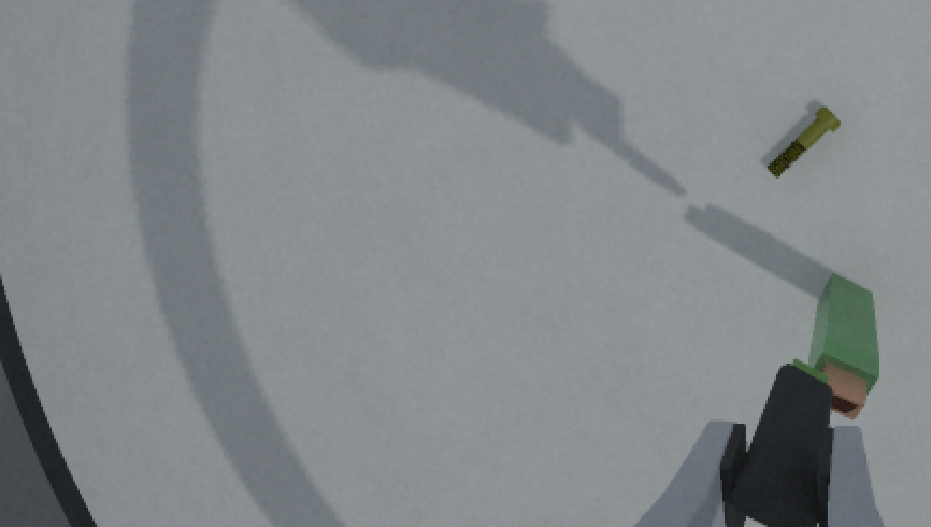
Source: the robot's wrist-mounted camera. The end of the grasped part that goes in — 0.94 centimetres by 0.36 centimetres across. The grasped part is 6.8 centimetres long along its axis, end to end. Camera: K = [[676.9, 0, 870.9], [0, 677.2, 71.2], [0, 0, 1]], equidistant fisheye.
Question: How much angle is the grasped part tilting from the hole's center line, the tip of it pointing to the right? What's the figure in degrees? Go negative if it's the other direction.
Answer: -1
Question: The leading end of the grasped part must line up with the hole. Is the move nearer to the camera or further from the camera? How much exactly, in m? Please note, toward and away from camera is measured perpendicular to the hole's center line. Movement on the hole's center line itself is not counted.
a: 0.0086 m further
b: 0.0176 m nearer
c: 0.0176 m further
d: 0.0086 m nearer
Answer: a
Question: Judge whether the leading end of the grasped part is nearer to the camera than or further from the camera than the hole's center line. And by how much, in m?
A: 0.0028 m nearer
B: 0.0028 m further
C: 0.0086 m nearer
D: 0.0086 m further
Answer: C
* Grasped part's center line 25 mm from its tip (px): [798, 410]
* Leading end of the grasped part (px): [807, 372]
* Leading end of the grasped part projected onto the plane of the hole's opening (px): [808, 368]
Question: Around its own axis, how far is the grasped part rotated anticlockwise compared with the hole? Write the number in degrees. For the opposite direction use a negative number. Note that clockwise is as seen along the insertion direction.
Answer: -3
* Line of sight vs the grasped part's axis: 20°
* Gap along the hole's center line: 0.0017 m
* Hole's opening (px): [838, 403]
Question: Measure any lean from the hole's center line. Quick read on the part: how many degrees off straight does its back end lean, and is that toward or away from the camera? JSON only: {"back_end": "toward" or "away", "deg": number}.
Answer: {"back_end": "toward", "deg": 13}
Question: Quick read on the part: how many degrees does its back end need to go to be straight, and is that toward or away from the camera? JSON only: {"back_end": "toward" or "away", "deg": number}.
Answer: {"back_end": "away", "deg": 13}
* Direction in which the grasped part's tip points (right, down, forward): [-0.01, 0.11, 0.99]
